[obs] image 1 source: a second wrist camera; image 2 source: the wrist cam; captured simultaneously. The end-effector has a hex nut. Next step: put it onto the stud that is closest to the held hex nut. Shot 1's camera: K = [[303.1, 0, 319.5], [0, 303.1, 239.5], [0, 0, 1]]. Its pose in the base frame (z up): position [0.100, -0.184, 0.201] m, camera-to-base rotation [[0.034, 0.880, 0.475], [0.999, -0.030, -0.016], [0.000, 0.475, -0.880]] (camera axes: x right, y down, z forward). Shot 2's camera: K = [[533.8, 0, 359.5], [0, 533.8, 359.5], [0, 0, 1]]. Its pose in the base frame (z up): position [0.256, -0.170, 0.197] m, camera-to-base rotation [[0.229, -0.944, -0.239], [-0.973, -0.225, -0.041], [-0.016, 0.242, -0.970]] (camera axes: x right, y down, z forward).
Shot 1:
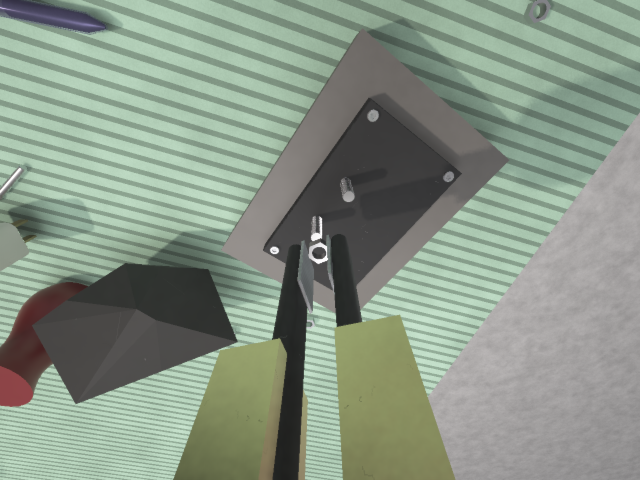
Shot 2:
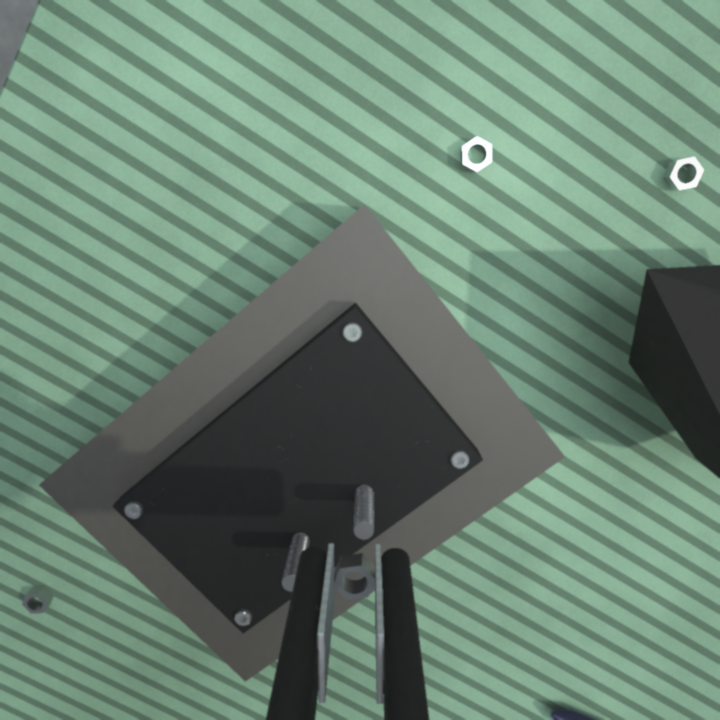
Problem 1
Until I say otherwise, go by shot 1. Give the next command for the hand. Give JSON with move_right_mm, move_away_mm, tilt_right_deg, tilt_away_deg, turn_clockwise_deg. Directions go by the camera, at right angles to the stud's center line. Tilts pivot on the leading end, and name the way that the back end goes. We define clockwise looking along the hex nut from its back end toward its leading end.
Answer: {"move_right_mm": -1.6, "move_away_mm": 2.3, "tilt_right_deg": 1, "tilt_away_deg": 3, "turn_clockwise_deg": 0}

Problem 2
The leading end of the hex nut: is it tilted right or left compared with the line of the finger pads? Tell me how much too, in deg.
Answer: 0 degrees
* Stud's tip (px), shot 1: (316, 237)
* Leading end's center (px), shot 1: (319, 248)
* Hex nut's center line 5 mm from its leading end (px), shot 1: (319, 253)
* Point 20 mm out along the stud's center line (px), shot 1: (315, 257)
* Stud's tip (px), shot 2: (363, 530)
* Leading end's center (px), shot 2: (354, 569)
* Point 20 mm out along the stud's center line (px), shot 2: (363, 575)
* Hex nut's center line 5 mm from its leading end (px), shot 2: (354, 582)
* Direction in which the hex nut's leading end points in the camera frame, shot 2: [0.02, -0.29, 0.96]
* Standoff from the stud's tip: 15.2 mm
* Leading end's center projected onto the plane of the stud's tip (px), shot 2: (356, 536)
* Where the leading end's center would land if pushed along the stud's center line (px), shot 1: (319, 233)
